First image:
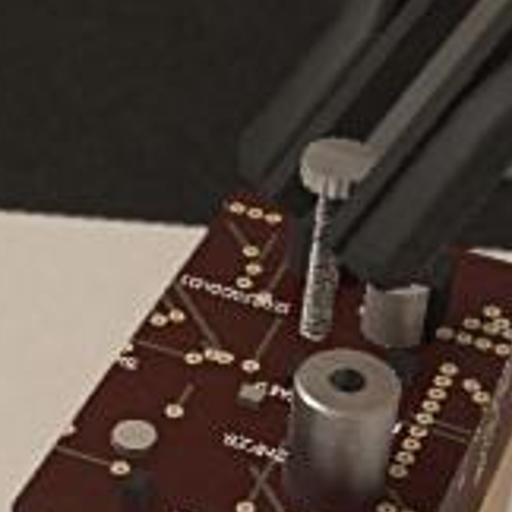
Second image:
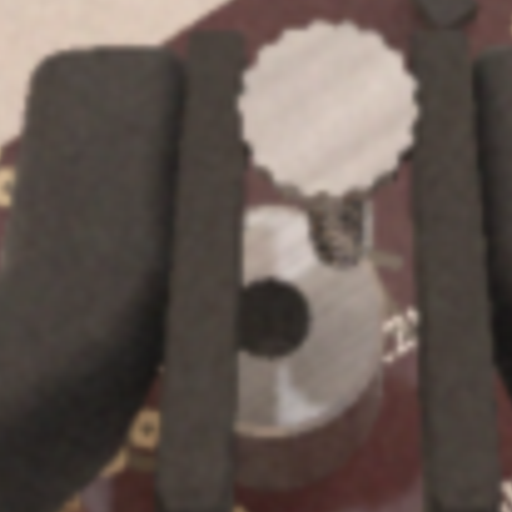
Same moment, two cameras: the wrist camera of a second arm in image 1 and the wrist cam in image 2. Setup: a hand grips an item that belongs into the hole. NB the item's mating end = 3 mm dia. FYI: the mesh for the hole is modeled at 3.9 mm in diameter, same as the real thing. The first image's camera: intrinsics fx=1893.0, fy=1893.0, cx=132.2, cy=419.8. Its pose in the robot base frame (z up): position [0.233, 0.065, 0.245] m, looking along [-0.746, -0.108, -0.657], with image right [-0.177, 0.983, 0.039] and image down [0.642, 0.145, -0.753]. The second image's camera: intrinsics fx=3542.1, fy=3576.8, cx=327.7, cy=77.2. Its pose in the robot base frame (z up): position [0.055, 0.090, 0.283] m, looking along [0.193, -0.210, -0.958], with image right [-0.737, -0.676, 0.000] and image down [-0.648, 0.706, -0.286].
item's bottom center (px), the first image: (314, 330)
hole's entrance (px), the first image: (348, 380)
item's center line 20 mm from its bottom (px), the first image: (339, 167)
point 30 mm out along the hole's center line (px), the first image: (385, 130)
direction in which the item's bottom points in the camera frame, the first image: [-0.05, 0.73, 0.68]
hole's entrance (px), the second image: (269, 318)
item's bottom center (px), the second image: (341, 238)
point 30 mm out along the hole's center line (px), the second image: (257, 144)
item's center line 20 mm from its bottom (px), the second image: (328, 115)
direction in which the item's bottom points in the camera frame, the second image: [0.03, 0.29, 0.96]
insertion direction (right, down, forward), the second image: [0.00, 0.29, 0.96]
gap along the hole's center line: 5.2 mm
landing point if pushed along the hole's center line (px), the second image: (341, 265)
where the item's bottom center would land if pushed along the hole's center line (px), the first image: (309, 370)
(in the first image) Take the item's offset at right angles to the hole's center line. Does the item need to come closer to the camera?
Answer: Yes.
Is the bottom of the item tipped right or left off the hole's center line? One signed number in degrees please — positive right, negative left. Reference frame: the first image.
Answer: -1
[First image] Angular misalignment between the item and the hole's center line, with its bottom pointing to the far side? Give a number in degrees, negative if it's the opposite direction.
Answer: 1
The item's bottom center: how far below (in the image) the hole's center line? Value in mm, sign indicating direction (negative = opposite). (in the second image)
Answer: -2.5
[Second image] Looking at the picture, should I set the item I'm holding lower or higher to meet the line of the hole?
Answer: lower
